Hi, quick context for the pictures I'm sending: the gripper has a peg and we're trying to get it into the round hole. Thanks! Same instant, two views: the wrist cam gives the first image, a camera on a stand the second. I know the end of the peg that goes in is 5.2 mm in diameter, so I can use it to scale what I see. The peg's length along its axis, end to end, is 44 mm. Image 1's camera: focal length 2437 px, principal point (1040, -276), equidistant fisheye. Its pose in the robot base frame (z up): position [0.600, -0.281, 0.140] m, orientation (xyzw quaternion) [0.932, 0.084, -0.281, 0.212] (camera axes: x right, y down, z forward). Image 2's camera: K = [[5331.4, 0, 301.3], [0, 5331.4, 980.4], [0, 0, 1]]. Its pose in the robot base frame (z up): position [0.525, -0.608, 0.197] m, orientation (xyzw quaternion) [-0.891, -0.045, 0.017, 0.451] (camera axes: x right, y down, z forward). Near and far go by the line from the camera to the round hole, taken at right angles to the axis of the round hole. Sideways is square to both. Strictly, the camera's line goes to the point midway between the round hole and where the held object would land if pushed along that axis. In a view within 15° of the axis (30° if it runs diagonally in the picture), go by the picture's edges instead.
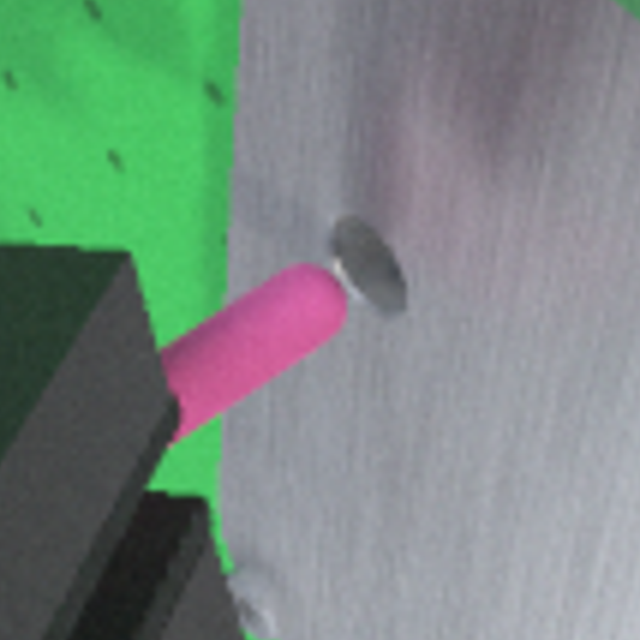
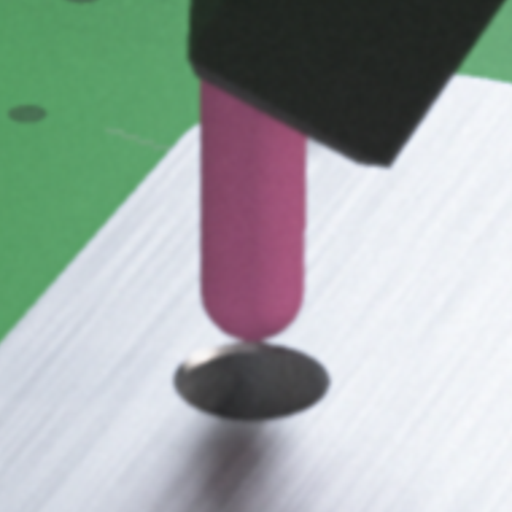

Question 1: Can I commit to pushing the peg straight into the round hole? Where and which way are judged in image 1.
Yes. It's lined up and straight, so guide it straight in.
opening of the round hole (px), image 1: (365, 266)
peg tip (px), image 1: (335, 285)
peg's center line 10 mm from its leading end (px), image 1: (217, 363)
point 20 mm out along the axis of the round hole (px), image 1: (125, 424)
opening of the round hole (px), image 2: (251, 381)
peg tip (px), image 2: (252, 334)
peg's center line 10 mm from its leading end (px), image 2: (253, 152)
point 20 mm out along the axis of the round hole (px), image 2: (253, 11)
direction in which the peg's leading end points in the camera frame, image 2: [-0.01, 0.81, 0.59]
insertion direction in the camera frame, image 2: [-0.01, 0.81, 0.59]
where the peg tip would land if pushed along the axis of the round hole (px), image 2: (251, 380)
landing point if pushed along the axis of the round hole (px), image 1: (365, 265)
